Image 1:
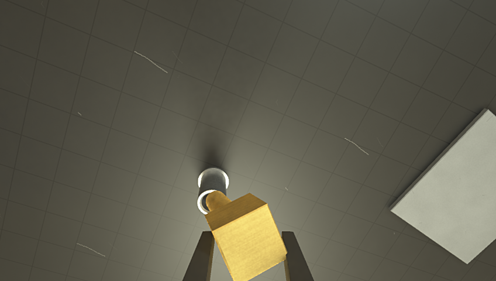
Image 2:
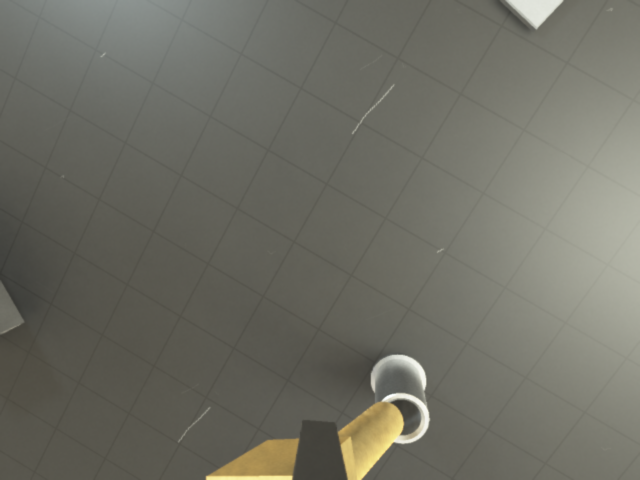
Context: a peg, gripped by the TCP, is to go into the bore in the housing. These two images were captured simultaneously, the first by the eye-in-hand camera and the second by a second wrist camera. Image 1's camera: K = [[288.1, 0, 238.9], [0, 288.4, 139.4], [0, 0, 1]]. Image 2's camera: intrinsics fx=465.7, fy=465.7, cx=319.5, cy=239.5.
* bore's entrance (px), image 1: (211, 203)
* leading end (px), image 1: (215, 200)
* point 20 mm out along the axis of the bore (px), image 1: (210, 219)
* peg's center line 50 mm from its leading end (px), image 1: (231, 219)
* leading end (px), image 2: (385, 420)
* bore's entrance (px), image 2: (401, 419)
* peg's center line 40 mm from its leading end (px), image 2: (346, 457)
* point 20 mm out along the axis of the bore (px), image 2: (404, 449)
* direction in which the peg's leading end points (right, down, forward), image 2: [0.41, 0.09, 0.91]
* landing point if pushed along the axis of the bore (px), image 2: (384, 408)
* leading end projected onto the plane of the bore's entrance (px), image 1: (216, 194)
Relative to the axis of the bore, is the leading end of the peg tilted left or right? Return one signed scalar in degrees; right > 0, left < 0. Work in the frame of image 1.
-9.3
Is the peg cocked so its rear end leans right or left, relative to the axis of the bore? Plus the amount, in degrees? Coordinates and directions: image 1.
right, 9.3°
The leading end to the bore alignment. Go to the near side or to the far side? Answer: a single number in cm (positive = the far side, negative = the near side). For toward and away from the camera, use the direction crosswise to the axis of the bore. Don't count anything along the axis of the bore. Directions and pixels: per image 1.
0.73
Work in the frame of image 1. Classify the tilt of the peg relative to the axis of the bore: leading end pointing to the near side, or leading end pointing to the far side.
far side
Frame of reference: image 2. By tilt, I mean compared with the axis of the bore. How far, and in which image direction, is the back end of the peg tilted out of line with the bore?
16.2° to the left
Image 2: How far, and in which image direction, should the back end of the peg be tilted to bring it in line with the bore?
16.2° to the right
